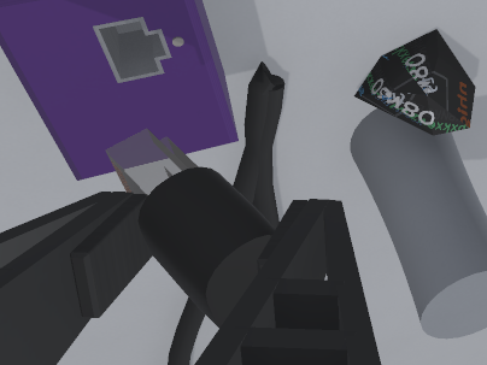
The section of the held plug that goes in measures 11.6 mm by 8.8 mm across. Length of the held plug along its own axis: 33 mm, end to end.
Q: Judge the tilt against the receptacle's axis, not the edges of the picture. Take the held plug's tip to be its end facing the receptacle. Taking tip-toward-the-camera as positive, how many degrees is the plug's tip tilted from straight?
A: -8 degrees
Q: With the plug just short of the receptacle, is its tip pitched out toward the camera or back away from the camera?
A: Back away from the camera
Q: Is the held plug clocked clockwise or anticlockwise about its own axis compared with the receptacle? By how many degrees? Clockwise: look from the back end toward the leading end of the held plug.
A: 0°
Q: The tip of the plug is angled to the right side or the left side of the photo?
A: It is angled to the left side.
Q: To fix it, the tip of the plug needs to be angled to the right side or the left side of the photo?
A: It needs to be angled to the right side.
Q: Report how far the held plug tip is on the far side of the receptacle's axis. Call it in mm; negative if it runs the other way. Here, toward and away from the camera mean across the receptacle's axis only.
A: 0.0
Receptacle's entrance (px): [130, 50]
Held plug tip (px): [138, 164]
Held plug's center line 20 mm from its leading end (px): [205, 234]
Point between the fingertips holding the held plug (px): [224, 224]
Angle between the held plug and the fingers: 51°
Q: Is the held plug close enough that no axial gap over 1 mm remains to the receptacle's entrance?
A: No
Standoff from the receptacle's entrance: 30.6 mm
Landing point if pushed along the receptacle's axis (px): [130, 50]
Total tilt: 25°
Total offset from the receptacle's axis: 0.0 mm
